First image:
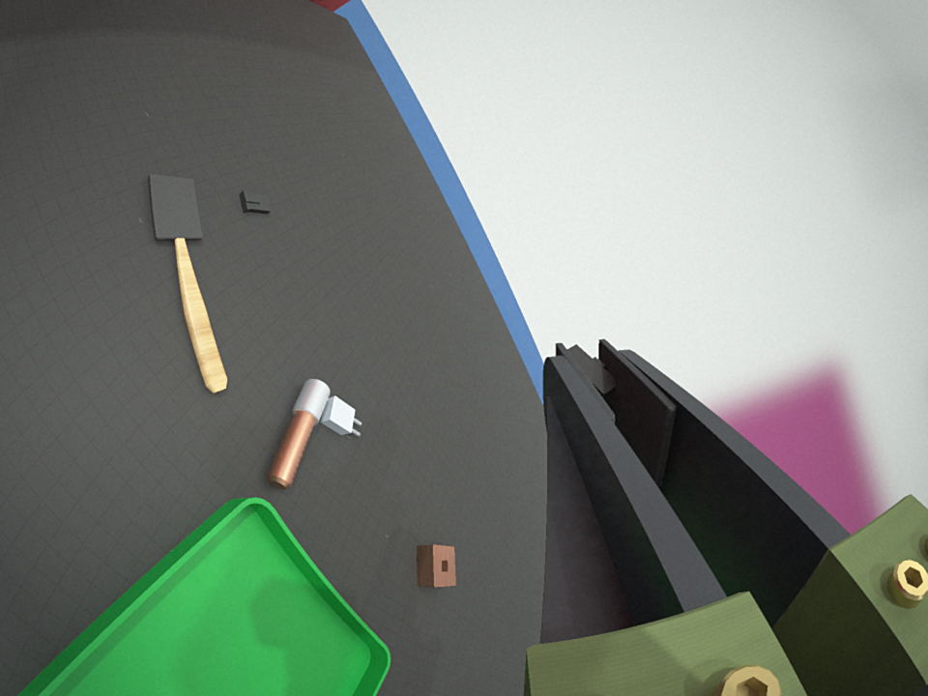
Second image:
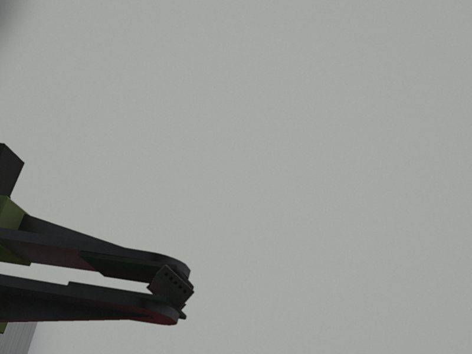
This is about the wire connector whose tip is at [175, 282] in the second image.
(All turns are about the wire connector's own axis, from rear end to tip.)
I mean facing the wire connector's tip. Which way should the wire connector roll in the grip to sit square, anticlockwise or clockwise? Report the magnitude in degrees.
28 deg anticlockwise

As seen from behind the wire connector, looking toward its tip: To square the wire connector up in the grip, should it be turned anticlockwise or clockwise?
clockwise

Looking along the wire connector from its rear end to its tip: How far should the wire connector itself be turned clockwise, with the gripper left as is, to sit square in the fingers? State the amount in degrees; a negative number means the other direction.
+28
